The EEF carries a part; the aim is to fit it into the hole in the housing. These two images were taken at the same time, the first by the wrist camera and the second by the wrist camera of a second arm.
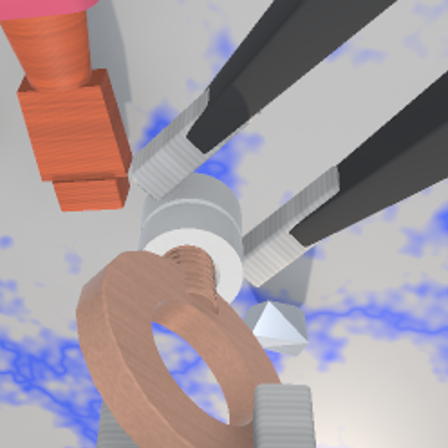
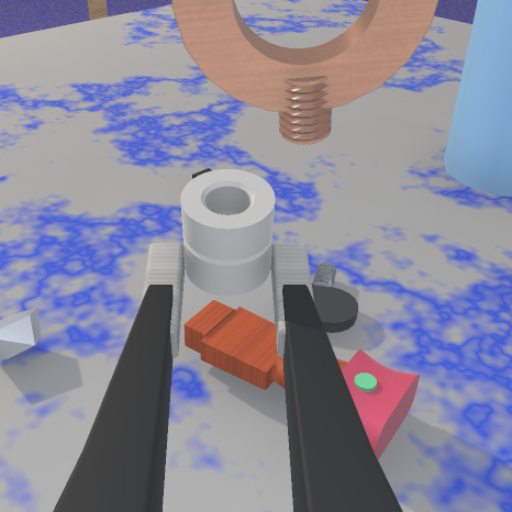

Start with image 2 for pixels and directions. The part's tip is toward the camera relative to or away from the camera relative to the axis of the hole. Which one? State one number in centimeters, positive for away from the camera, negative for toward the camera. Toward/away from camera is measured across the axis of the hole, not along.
-1.39
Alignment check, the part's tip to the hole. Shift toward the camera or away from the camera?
away
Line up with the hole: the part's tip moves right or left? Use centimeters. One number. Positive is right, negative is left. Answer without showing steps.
-1.55
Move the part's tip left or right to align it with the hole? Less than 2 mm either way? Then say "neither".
left
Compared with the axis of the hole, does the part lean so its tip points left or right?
right
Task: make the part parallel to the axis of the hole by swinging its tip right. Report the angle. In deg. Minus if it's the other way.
-5
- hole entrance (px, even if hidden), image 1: (189, 275)
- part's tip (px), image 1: (186, 266)
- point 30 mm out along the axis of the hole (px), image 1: (185, 367)
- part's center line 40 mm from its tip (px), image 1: (195, 435)
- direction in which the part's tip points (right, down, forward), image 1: [-0.04, -0.72, 0.69]
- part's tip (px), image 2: (305, 130)
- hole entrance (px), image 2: (227, 197)
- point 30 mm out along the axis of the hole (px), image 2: (227, 81)
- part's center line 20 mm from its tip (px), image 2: (304, 28)
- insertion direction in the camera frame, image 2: [0.00, 0.71, 0.70]
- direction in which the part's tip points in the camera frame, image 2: [0.09, 0.71, 0.70]
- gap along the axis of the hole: 2.80 cm
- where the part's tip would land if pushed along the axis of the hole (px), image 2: (294, 240)
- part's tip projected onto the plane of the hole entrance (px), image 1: (189, 184)
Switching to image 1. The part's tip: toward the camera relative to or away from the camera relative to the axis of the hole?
toward
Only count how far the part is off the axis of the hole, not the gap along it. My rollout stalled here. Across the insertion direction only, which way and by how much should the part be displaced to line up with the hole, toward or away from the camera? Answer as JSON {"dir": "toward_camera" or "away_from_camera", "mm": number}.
{"dir": "away_from_camera", "mm": 20.8}
